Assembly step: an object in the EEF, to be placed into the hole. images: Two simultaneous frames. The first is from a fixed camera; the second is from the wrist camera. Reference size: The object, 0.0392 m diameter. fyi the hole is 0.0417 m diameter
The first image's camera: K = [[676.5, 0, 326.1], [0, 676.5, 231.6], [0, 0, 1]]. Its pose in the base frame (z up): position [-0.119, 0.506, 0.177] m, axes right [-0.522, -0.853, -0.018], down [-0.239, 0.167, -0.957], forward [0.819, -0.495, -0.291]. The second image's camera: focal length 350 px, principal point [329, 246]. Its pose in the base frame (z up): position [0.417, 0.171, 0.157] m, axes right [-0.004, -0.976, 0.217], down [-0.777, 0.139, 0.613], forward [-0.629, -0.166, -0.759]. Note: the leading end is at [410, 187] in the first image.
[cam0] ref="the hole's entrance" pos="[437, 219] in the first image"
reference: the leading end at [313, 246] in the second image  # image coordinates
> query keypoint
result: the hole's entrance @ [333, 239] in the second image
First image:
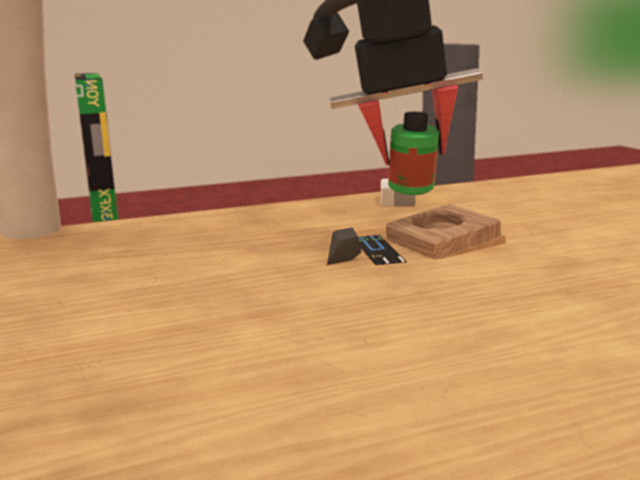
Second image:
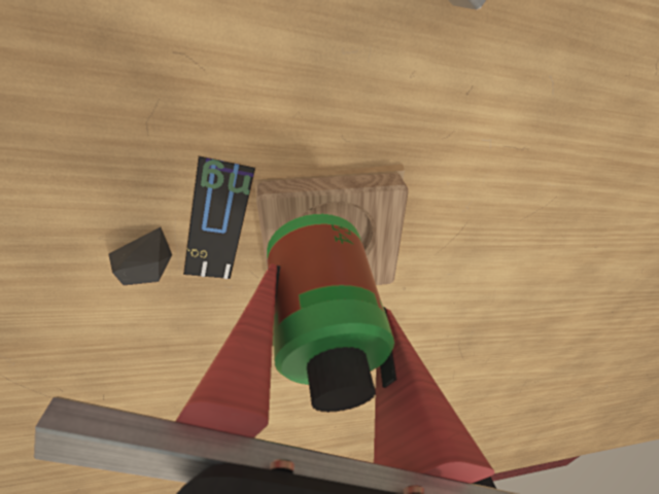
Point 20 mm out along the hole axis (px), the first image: [436, 197]
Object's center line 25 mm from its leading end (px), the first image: [412, 159]
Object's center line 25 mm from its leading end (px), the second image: [323, 294]
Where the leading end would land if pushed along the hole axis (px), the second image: [308, 209]
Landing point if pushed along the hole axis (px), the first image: [412, 218]
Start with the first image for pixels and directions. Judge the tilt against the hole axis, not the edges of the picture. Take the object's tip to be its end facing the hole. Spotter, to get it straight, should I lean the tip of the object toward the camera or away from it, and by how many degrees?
Toward the camera, 4°
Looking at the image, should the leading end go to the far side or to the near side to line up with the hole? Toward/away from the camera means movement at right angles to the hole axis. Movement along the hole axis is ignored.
Near side
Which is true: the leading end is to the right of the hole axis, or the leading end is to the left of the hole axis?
Left
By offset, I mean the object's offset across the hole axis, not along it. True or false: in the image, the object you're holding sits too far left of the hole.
True
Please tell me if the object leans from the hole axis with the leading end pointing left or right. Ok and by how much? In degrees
7° left
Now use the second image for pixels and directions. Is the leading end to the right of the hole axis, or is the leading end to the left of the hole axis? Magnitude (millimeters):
9.7 mm left
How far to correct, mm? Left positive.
-9.7 mm
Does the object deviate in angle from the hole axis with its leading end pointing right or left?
Left
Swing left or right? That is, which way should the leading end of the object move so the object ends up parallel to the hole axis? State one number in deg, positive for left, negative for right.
-2
